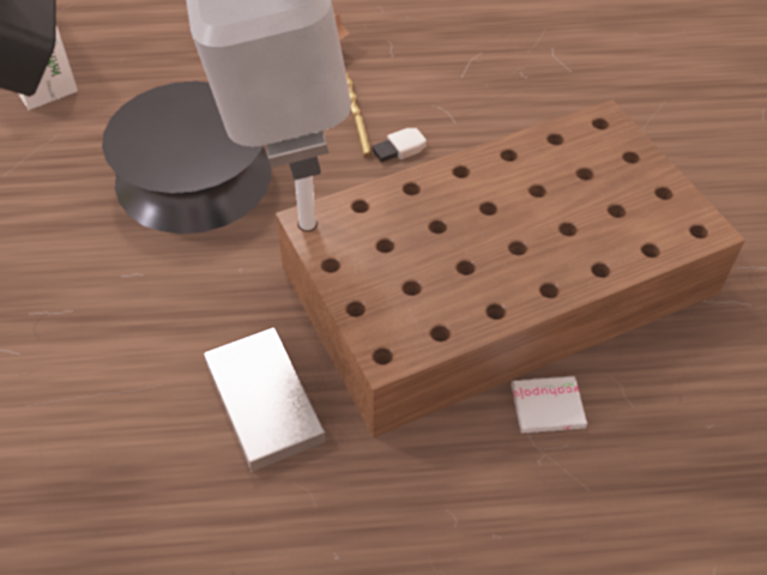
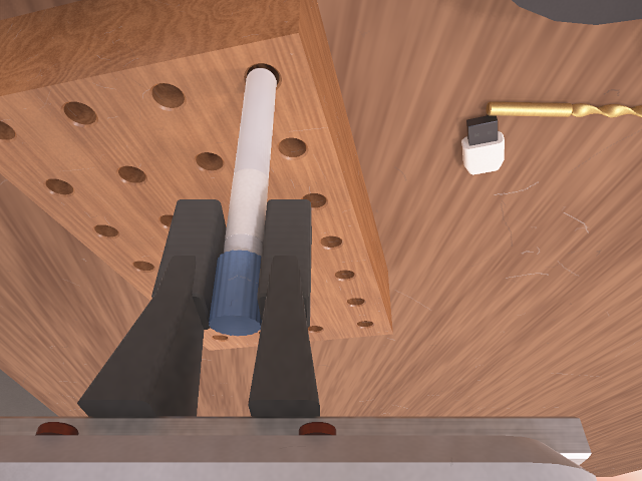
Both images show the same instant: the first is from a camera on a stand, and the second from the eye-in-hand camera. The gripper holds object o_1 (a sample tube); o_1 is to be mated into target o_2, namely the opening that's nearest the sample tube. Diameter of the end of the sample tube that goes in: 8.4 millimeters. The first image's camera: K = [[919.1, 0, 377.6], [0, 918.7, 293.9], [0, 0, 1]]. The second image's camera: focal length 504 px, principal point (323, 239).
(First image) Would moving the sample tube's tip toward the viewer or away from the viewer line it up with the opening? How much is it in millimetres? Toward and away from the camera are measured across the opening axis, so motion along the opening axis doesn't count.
0.3 mm away
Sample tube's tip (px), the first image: (307, 224)
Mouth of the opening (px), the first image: (307, 224)
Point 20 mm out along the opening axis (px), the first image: (305, 196)
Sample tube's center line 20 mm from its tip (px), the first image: (305, 196)
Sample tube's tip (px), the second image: (261, 79)
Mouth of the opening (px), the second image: (262, 78)
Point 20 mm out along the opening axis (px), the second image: (257, 129)
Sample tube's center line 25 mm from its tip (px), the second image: (254, 144)
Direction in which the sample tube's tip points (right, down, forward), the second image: [0.00, -0.84, 0.55]
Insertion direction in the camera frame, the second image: [0.00, -0.84, 0.55]
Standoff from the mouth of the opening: 0.2 mm
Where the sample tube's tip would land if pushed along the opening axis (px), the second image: (261, 78)
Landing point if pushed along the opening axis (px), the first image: (307, 224)
